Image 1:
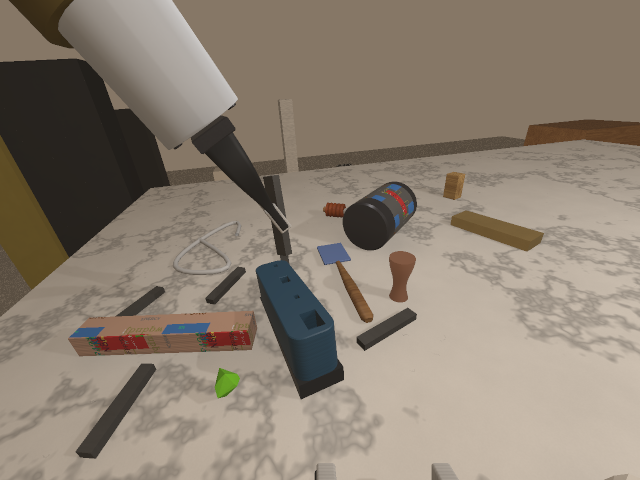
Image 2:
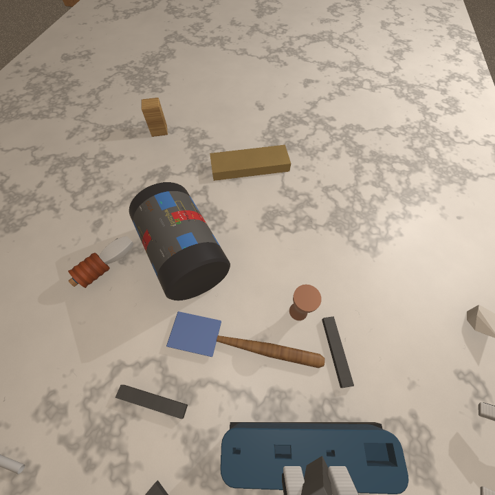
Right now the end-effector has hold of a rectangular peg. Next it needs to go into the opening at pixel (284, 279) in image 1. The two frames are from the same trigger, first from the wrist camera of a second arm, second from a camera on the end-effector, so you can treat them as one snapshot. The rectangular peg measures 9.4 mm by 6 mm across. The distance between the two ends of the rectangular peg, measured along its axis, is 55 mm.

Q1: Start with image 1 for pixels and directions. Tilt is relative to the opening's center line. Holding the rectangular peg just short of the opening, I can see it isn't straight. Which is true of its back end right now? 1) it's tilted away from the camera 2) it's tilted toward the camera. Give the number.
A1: 1
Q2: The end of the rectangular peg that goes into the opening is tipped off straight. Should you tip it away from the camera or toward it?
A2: away
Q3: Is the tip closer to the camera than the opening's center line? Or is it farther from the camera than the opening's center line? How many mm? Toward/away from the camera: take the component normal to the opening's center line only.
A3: 17 mm closer
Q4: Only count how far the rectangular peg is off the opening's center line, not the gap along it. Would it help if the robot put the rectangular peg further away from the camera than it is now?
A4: Yes
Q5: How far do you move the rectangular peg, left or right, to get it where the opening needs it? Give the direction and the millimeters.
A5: 3 mm left
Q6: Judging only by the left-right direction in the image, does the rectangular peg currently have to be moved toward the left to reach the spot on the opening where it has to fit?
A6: Yes
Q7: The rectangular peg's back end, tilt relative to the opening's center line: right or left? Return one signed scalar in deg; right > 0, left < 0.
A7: -1
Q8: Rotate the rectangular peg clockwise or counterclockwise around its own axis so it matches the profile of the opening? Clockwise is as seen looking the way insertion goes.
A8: clockwise
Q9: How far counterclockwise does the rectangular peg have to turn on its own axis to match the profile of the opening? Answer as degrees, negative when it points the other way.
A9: -27
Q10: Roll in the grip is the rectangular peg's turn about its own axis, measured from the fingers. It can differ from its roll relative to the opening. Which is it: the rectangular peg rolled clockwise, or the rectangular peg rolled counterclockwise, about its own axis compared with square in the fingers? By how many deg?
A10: 27° counterclockwise
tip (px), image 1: (284, 254)
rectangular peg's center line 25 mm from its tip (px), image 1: (278, 219)
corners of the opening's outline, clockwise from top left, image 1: (279, 277), (286, 275), (290, 280), (282, 283)
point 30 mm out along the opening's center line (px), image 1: (279, 245)
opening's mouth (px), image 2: (282, 452)
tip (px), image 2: (317, 467)
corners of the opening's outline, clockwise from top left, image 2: (274, 445), (290, 445), (291, 459), (274, 458)
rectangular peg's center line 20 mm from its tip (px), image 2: (317, 477)
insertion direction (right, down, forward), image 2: [0.11, 0.47, 0.88]
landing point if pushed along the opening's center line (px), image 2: (311, 454)
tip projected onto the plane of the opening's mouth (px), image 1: (290, 289)
